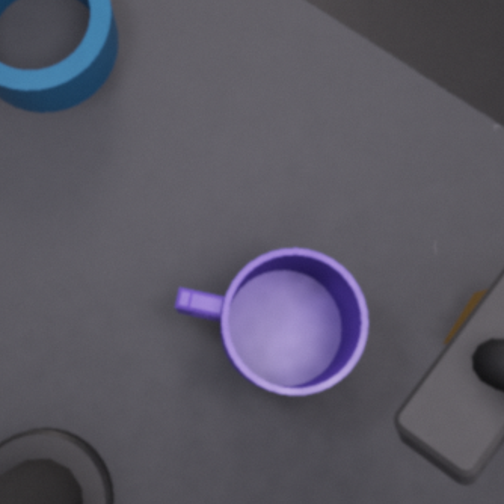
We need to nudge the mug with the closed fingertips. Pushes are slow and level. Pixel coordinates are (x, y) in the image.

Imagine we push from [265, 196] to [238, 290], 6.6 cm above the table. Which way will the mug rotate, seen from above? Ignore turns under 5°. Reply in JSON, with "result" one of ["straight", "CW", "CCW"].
{"result": "CCW"}
